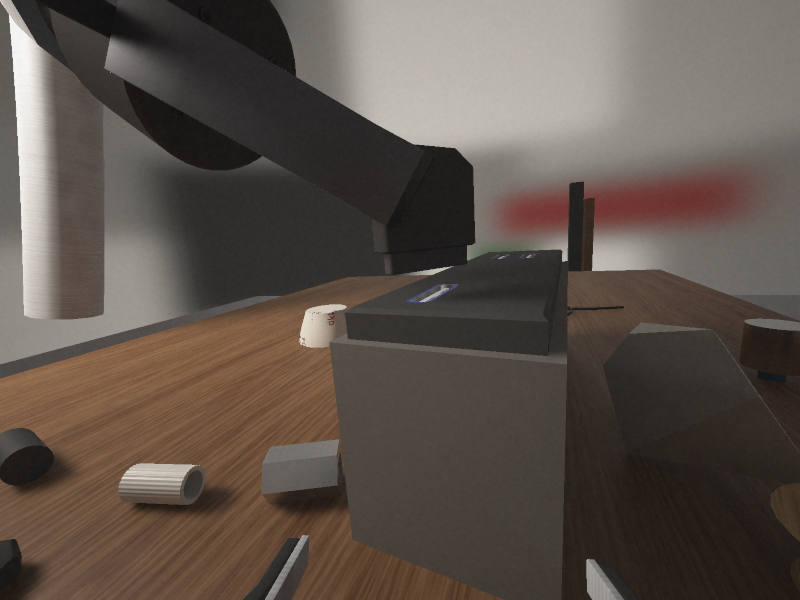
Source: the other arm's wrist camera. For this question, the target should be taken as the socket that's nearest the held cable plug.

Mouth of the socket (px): (435, 292)
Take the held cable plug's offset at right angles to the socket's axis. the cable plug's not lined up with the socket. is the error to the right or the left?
to the left
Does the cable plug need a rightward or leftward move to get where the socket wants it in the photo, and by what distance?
Rightward, 1.8 mm
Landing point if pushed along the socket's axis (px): (430, 294)
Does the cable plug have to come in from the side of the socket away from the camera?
No
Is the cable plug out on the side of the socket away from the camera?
No
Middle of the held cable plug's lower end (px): (428, 268)
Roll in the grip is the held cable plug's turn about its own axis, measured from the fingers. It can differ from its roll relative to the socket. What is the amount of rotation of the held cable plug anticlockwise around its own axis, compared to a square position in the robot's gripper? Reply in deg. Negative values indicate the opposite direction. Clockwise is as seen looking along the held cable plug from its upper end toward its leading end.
-31.7
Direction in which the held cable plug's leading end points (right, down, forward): [0.07, 0.98, 0.19]
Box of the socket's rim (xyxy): [409, 284, 456, 302]
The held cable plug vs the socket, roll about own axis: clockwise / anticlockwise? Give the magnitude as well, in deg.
30.7° clockwise
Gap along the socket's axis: 9.3 mm
